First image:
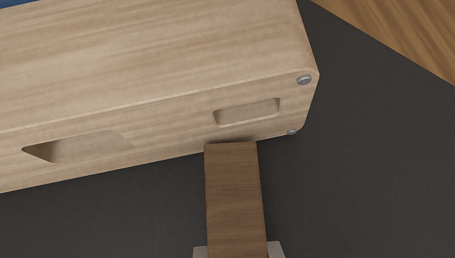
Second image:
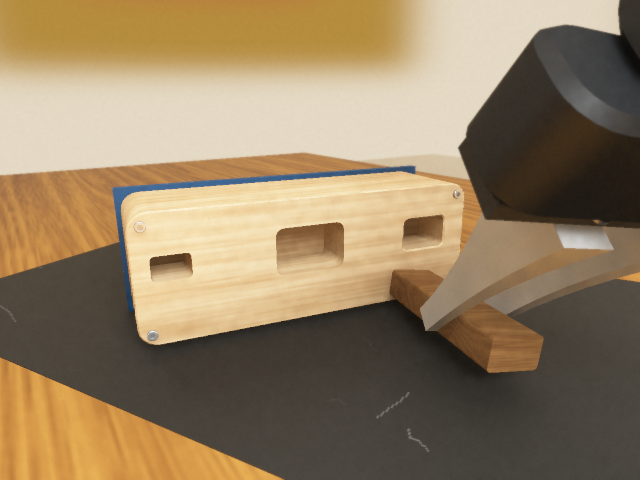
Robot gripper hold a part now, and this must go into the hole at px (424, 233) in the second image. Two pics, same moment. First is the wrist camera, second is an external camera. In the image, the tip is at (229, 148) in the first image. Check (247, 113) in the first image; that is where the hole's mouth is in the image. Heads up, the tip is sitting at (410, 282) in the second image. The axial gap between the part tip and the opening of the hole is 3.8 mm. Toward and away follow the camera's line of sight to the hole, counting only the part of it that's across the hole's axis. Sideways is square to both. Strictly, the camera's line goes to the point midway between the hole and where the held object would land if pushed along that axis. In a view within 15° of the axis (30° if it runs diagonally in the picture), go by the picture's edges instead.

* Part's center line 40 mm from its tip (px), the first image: (236, 249)
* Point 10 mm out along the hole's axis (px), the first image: (253, 139)
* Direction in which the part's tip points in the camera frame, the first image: [-0.07, -0.92, 0.38]
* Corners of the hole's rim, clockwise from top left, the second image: (404, 220), (444, 215), (442, 245), (403, 251)
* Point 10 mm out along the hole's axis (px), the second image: (436, 238)
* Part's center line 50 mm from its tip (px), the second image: (468, 322)
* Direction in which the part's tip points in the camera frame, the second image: [-0.29, -0.25, 0.93]
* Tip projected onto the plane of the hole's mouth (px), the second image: (405, 280)
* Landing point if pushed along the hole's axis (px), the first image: (228, 139)
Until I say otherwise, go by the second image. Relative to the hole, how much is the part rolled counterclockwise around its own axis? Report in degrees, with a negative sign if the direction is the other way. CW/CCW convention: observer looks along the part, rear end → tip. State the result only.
-8
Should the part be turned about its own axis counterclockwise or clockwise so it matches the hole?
Counterclockwise
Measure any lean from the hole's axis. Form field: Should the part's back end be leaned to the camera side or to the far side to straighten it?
The back end should be leaned 6° to the far side.
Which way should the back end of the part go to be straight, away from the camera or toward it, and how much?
Away from the camera, 6 degrees.
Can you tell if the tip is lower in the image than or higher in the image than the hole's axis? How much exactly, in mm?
Lower, 25.1 mm
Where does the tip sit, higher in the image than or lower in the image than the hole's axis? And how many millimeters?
Lower, 25.1 mm
